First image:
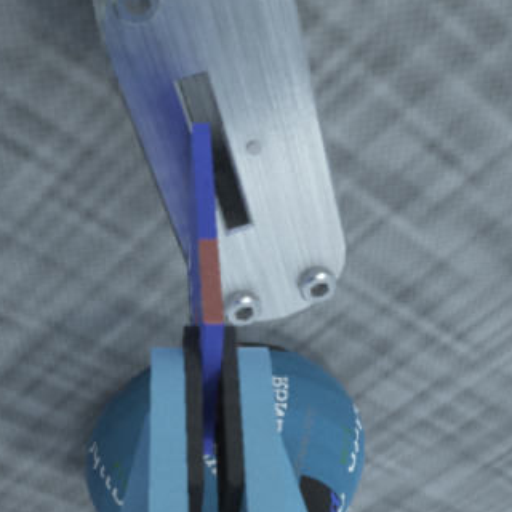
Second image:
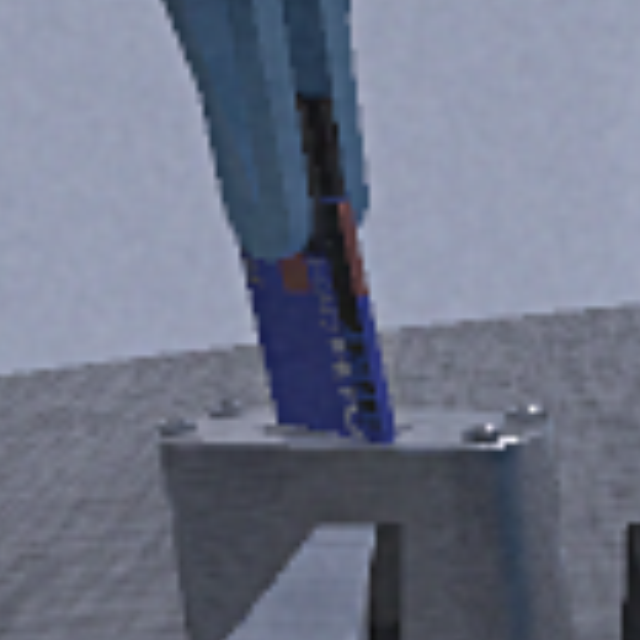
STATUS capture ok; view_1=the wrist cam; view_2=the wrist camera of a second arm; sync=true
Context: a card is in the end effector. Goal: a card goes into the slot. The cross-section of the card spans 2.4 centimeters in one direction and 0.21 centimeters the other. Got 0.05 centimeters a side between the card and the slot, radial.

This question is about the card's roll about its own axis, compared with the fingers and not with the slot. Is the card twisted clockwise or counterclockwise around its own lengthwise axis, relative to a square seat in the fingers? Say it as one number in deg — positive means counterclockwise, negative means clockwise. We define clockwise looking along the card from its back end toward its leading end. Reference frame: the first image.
0.4
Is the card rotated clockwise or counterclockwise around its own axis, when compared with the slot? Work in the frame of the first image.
clockwise
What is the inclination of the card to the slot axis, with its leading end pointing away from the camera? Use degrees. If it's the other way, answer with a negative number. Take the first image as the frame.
-0.6
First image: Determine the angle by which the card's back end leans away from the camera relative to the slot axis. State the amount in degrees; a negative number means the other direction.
0.6
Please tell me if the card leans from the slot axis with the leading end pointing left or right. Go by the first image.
right
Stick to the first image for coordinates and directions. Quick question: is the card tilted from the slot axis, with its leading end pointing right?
yes
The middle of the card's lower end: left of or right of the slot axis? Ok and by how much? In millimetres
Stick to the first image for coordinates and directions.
left, 3.7 mm
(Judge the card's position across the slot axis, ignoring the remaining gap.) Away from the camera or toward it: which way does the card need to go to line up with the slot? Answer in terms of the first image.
toward
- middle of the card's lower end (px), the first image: x=197, y=197
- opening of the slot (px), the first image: x=217, y=159
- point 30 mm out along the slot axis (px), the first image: x=268, y=330
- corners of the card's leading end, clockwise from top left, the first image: x=191, y=122, x=209, y=122, x=202, y=263, x=187, y=263
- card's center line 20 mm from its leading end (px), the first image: x=204, y=313
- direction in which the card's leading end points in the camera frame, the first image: [-0.01, -0.79, 0.62]
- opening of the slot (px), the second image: x=327, y=430
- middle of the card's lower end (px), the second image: x=335, y=431
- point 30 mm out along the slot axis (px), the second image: x=301, y=213
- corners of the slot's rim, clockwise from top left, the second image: x=250, y=431, x=264, y=426, x=409, y=429, x=396, y=434
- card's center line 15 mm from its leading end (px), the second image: x=313, y=325
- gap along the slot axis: 0.7 mm
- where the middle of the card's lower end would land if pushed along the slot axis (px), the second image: x=336, y=437
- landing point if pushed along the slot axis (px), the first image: x=196, y=194
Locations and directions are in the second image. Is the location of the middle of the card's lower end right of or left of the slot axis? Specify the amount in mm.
right, 1.0 mm
